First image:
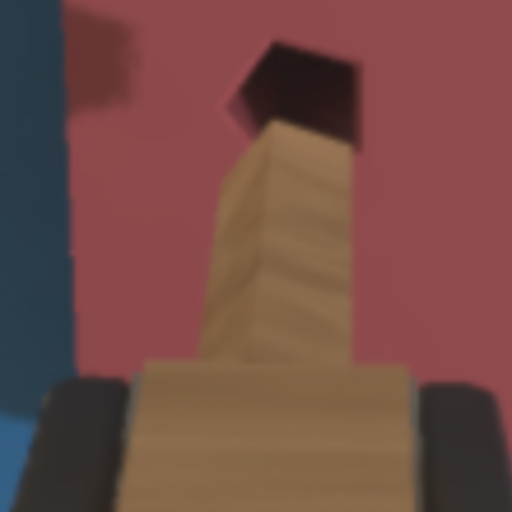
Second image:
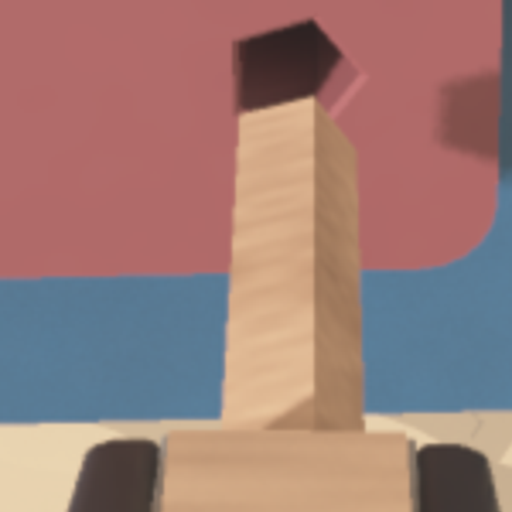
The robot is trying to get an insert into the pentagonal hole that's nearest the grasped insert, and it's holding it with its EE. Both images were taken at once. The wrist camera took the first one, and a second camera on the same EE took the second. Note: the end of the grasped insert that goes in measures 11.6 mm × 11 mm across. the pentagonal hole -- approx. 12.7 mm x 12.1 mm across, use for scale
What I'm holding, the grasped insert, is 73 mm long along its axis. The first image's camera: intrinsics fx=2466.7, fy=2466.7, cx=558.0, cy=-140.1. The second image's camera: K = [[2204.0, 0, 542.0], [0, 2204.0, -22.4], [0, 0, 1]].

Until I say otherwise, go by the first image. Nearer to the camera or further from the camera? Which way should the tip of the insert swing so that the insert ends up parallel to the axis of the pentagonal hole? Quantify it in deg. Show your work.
If it were straight, the insert would be seen about 22° from end-on
It's seen about 22° from end-on
Its back end leans 22 - 22 = 0°
Final answer: 0 deg
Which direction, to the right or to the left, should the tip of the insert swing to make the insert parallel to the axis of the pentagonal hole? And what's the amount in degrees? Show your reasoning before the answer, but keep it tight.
Tip at [293, 183]
50 mm back along its center line: [273, 468]
If it were straight, that would be at [280, 468]
The difference has a component of 6.5 px to the left
At about 15.08 px/mm, that's 6.5 / 15.08 = 0.4 mm
Its back end leans asin(0.4 / 50) = 0° that way
Final answer: 0 deg
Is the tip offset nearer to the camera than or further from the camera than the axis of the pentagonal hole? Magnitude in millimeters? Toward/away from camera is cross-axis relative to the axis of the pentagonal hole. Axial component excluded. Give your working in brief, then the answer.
The first image: tip at [293, 183], pentagonal hole at [296, 107]
The second image: tip at [291, 148], pentagonal hole at [294, 78]
Let g be the gap along the axis, d the offset away from the first image's camera, and s the offset to the right in the first image
s ≈ 0.0 mm
In the first image it looks 6.5 mm out along the axis: 0.35 g + 0.94 d = 6.5
In the second image it looks 6.7 mm out along the axis: 0.51 g - 0.86 d - 0.01 s = 6.7
Solving: g = 15.2 mm, d = 1.2 mm
Final answer: 1.2 mm further
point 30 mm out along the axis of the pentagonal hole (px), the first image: [290, 238]
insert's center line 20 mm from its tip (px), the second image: [289, 272]
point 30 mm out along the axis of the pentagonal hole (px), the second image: [288, 249]
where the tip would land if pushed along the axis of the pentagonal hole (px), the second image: [294, 67]
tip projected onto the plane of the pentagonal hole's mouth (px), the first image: [295, 120]
